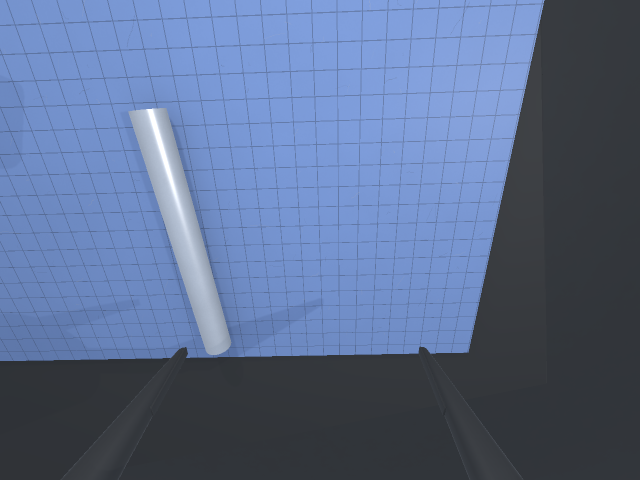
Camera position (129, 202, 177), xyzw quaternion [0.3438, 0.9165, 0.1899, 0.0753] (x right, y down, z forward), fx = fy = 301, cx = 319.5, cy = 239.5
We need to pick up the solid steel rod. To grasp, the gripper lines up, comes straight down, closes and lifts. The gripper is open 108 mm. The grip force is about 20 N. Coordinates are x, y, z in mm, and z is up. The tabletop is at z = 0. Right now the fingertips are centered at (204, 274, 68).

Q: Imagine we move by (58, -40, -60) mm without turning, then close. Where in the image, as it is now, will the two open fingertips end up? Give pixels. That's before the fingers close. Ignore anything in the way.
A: (121, 292) and (284, 291)

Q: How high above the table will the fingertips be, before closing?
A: 8 mm

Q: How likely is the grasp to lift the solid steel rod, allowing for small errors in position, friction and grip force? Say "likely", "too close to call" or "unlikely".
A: likely

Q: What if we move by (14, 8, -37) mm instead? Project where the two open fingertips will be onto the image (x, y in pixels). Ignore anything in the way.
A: (207, 324) and (387, 323)

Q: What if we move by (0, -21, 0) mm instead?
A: (150, 322) and (391, 321)
